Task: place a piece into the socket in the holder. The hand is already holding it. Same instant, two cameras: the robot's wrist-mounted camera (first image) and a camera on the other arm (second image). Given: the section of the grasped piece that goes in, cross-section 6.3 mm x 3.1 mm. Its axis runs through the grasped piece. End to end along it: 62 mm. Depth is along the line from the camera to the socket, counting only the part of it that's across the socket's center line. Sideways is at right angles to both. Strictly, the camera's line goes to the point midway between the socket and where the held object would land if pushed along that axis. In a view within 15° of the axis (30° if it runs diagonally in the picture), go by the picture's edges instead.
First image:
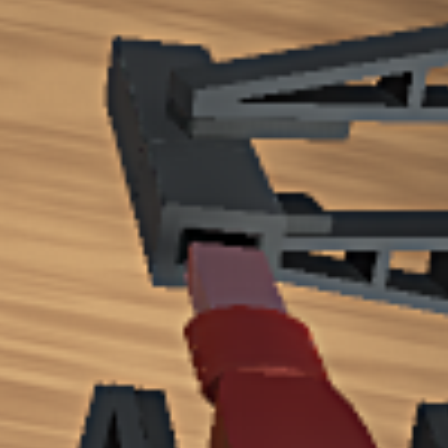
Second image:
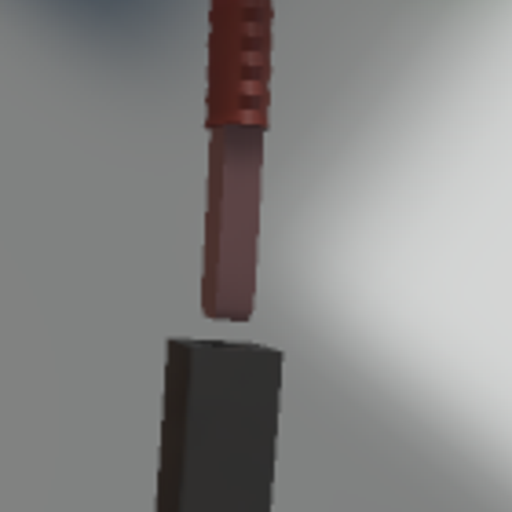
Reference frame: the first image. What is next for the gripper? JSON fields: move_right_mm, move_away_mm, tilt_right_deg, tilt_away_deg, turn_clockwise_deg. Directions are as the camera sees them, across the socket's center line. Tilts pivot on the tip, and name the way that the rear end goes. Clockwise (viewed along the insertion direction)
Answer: {"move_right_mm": 0.0, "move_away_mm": 0.1, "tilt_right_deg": 0, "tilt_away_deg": 0, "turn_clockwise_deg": 0}

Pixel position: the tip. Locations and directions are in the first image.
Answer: [221, 259]

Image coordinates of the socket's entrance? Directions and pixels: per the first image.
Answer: [218, 251]

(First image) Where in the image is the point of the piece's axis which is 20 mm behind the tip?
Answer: [257, 361]

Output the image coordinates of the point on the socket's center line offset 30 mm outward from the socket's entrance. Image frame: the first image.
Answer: [273, 413]

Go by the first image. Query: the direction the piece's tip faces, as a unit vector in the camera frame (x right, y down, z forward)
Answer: [0.06, -0.35, 0.94]

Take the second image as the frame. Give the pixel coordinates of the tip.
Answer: [225, 319]

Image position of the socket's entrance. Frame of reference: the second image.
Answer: [223, 344]

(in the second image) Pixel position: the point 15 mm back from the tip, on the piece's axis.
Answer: [236, 133]

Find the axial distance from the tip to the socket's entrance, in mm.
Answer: 2

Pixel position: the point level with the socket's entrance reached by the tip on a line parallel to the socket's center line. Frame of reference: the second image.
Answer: [224, 344]

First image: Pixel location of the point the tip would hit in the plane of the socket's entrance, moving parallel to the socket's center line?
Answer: [218, 250]
